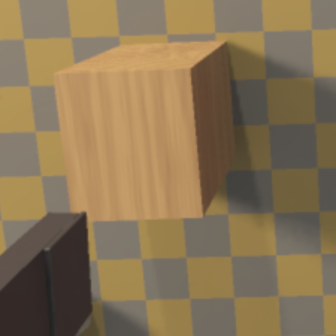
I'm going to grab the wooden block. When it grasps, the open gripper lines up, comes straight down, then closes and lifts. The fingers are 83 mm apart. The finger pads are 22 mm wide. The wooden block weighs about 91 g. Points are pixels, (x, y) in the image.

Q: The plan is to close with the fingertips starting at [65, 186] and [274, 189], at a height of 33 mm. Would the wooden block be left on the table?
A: No.
